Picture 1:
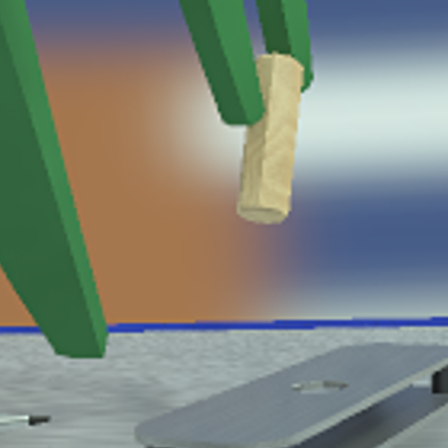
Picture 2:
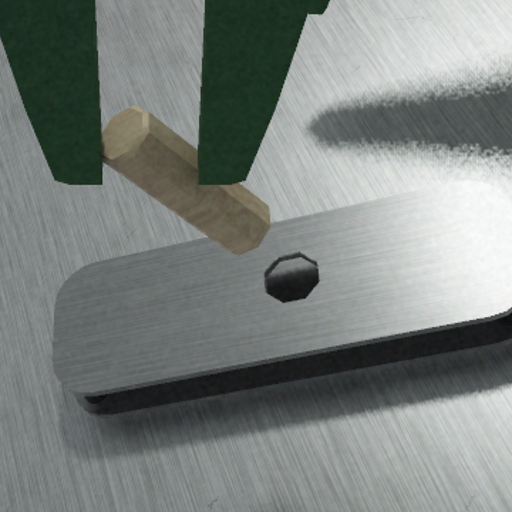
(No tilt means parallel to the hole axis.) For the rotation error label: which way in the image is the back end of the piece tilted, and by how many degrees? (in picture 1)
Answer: Right, 9°
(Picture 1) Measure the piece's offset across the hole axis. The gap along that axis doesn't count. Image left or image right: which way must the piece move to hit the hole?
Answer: Image right
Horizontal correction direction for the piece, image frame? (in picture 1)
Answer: right
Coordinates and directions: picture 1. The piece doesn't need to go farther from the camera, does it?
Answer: No, it doesn't.
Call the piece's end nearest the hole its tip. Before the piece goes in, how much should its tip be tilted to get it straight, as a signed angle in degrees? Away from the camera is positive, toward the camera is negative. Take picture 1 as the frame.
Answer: +18°
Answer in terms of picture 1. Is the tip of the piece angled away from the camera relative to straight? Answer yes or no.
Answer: no
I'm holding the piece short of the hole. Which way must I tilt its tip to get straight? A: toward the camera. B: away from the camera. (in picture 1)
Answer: B
